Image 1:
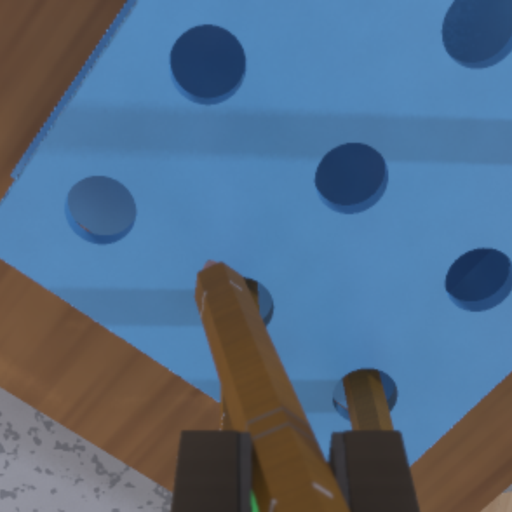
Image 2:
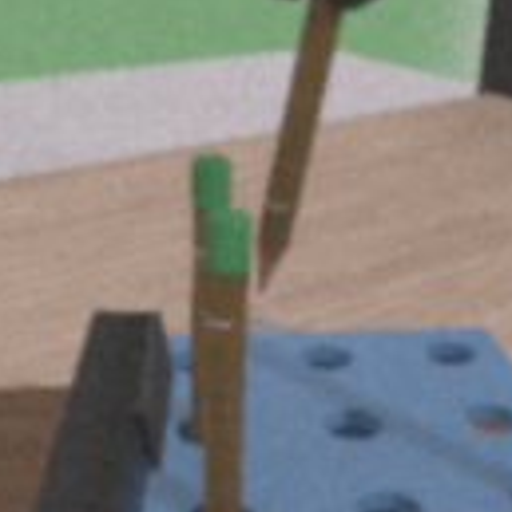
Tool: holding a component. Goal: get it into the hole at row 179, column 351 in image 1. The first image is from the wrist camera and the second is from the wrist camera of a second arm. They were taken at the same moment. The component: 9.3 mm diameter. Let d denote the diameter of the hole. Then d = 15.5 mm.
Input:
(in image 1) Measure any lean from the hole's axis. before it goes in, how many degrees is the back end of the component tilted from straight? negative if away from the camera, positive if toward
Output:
+5°
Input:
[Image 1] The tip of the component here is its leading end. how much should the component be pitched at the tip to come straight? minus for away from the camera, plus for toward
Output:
+5°
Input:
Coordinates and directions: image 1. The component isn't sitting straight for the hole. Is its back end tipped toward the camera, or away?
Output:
Toward
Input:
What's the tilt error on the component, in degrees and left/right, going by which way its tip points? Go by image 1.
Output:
8° left
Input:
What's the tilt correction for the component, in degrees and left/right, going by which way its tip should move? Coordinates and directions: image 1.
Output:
8° right
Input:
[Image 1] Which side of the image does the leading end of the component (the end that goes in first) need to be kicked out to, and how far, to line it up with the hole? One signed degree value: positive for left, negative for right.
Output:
-8°
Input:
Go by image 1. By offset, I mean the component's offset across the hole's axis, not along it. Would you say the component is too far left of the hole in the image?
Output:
Yes
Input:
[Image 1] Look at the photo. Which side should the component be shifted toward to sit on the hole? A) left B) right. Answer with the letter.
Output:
B
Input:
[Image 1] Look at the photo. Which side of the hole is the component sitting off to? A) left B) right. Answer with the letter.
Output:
A
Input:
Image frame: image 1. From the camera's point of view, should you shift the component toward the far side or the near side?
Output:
The near side
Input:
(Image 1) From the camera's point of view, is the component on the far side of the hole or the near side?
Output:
The far side
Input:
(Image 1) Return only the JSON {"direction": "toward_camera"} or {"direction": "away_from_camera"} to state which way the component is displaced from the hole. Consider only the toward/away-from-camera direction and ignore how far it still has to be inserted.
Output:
{"direction": "away_from_camera"}
